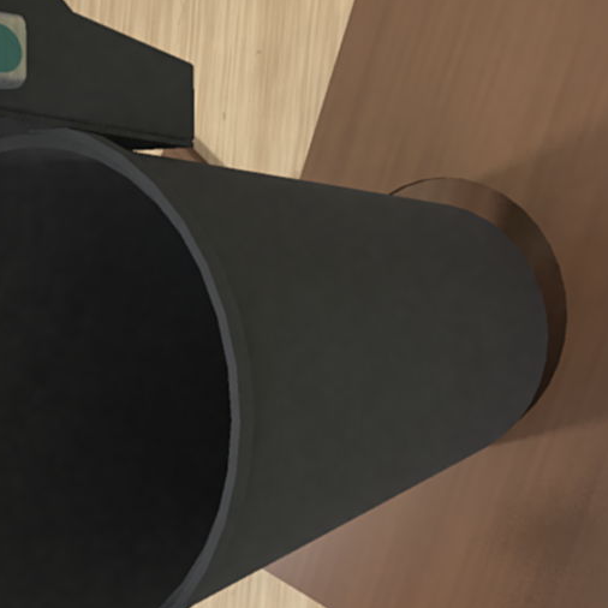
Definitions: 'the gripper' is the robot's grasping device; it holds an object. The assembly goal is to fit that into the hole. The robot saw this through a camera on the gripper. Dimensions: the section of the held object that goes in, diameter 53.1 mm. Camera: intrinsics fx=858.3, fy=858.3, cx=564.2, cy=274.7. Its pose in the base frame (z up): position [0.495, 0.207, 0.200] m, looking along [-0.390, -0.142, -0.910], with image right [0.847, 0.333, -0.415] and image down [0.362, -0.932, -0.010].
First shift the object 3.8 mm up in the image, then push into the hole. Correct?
Yes. It's already straight, so go ahead.
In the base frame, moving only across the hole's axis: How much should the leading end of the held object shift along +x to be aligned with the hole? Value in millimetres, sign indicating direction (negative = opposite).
-1.2
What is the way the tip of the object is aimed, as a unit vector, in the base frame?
[-0.08, 0.00, -1.00]
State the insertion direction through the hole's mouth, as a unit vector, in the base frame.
[-0.08, 0.00, -1.00]
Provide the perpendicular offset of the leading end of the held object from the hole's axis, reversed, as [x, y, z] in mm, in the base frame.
[-1.2, 3.7, 0.1]
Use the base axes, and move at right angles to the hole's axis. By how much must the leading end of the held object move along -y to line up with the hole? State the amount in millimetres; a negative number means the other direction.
-3.7
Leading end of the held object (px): (428, 331)
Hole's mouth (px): (441, 311)
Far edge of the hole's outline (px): (330, 327)
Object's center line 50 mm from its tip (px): (265, 358)
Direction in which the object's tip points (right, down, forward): [0.35, -0.02, 0.94]
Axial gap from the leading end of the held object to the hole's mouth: 5.4 mm
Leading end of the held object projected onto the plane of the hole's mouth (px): (440, 329)
